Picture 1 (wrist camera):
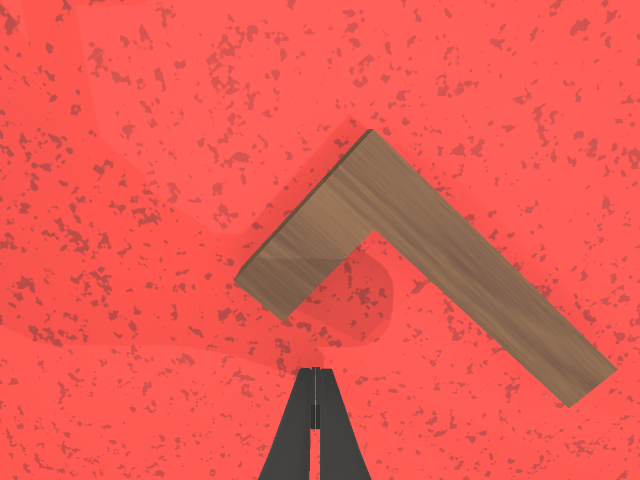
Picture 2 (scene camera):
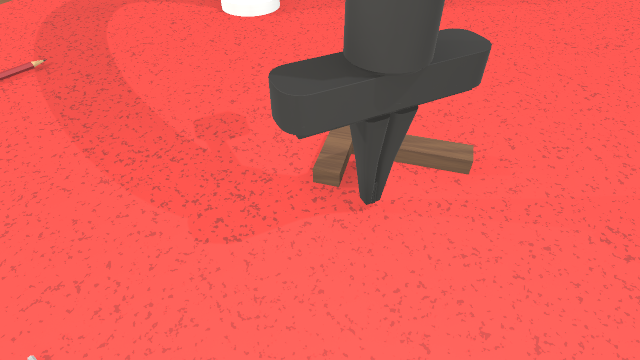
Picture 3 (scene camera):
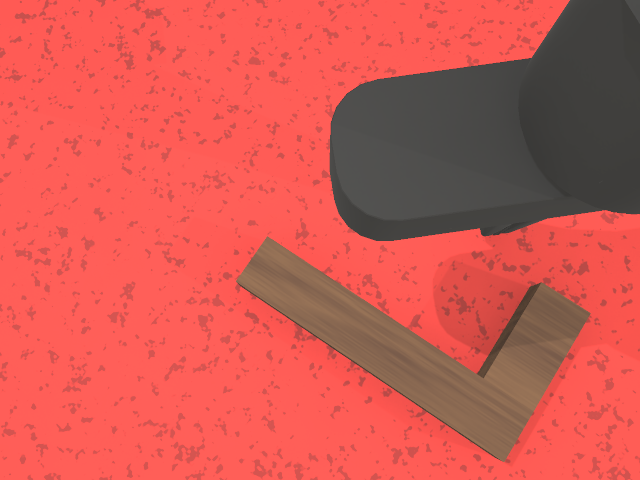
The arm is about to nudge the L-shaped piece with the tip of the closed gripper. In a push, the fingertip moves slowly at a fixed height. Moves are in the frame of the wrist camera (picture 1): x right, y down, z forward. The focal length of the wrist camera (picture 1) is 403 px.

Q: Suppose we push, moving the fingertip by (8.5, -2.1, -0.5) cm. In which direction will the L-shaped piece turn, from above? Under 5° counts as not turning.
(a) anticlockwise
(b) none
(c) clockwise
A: a

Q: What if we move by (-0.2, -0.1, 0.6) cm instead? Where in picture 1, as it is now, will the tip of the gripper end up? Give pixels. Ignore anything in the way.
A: (310, 371)
